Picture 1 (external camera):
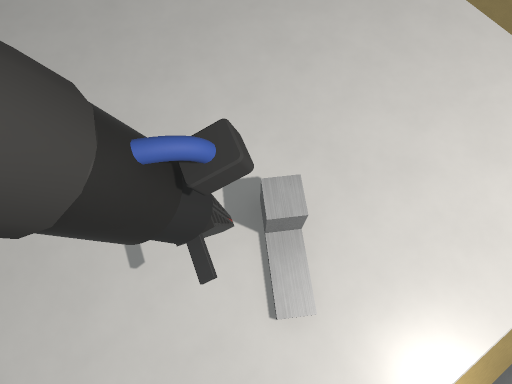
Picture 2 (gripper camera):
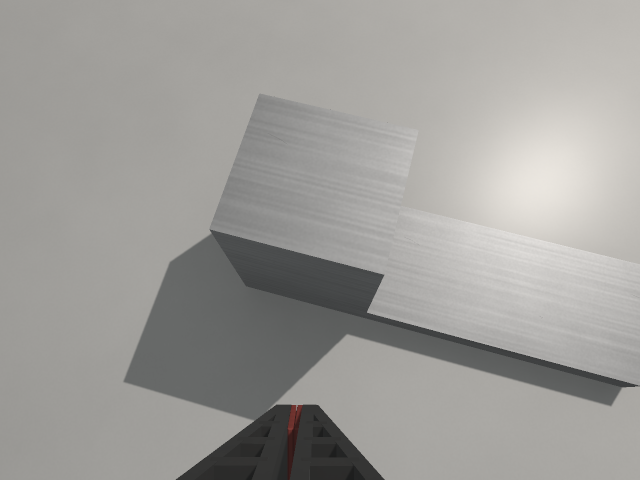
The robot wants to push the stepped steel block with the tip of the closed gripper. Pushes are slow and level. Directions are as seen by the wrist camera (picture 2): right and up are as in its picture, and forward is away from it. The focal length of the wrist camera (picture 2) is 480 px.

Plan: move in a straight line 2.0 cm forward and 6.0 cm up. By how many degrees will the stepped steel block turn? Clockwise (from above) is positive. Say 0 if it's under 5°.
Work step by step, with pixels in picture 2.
The push goes from [297, 429] to [301, 224].
In picture 2, it goes mostly up.
The center of mass is at [371, 241].
The push's line passes left of the center of mass.
Pushing up, left of the center of mass, turns it clockwise.
Answer: 23
